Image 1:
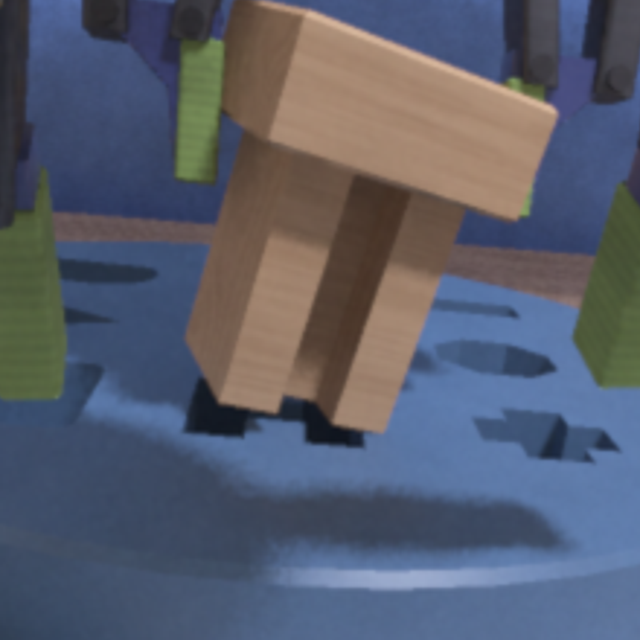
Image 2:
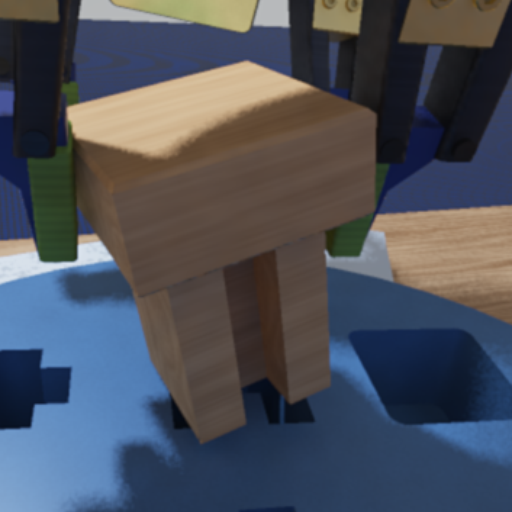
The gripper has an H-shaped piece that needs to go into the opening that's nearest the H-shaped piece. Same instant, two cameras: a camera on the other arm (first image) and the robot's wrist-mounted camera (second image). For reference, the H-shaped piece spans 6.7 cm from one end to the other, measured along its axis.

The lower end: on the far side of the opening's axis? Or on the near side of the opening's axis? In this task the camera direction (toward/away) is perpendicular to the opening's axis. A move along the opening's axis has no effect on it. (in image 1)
far side
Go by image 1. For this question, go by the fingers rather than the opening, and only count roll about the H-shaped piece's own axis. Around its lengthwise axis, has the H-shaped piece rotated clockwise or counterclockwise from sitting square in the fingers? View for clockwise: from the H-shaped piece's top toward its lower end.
counterclockwise
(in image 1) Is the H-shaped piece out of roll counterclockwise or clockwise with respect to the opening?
counterclockwise
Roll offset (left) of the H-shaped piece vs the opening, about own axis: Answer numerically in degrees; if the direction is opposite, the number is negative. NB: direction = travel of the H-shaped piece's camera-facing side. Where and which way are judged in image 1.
-17
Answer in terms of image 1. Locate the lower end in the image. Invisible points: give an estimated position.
(281, 384)
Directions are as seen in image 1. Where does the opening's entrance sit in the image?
(276, 410)
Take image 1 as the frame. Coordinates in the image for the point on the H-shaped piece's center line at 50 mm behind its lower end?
(359, 142)
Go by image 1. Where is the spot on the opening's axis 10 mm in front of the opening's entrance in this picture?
(280, 363)
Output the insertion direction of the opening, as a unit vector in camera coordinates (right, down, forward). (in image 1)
[-0.12, 0.92, 0.37]
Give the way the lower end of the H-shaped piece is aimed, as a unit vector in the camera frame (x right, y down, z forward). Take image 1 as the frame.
[-0.33, 0.88, 0.34]
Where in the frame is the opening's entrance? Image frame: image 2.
(234, 378)
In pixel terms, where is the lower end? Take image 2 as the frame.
(235, 372)
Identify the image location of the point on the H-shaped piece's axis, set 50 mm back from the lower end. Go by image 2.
(207, 192)
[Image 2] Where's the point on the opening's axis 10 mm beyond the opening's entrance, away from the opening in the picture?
(238, 348)
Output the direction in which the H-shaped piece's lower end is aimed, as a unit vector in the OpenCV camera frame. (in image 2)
[0.12, 0.81, 0.58]
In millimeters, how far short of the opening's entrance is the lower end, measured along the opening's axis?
4.6 mm
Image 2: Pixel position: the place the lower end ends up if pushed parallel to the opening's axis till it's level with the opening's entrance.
(234, 386)
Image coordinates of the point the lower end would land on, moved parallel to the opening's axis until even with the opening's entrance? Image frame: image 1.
(279, 405)
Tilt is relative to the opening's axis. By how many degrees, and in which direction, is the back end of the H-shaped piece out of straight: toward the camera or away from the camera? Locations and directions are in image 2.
3°, toward the camera
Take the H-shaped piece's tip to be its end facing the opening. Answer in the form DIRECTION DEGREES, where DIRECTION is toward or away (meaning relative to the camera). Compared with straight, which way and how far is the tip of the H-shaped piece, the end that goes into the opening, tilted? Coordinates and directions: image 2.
away 3
